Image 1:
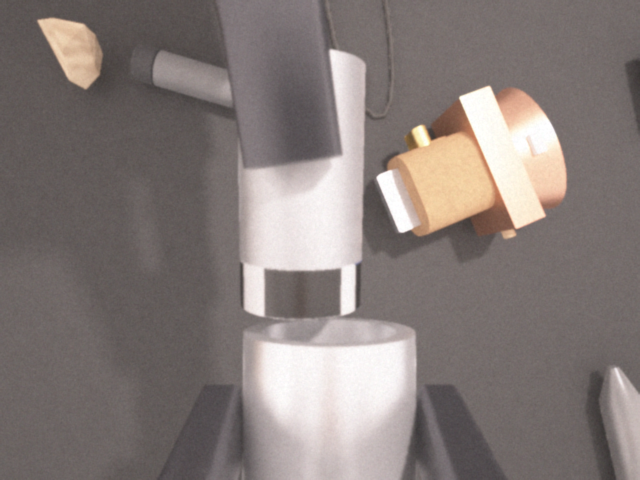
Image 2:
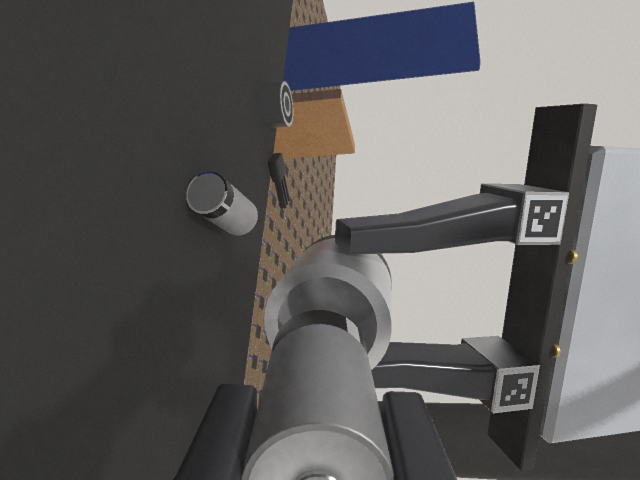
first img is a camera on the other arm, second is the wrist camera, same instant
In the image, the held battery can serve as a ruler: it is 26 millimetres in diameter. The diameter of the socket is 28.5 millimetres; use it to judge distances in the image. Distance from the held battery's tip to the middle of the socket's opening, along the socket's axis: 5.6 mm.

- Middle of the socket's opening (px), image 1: (329, 329)
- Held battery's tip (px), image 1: (300, 303)
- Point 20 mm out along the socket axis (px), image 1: (329, 237)
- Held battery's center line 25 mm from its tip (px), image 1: (301, 187)
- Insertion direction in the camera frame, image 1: [0.00, 1.00, -0.03]
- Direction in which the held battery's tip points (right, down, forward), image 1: [-0.01, 0.99, 0.12]
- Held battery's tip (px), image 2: (319, 353)
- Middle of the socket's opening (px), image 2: (326, 325)
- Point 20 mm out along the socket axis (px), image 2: (314, 358)
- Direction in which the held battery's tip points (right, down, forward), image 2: [0.00, -0.21, 0.98]
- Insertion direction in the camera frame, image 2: [0.16, -0.21, 0.96]
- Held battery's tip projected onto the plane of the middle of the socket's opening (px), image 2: (322, 344)
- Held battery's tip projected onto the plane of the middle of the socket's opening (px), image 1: (300, 328)
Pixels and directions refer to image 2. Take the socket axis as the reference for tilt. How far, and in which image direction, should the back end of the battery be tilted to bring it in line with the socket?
8° to the left
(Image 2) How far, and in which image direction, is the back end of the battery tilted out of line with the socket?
8° to the right
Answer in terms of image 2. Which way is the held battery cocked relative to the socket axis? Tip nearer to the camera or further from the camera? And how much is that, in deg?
Further, 3°
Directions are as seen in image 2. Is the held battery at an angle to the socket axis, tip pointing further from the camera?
Yes
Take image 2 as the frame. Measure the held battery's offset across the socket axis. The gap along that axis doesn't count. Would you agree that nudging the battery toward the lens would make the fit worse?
No
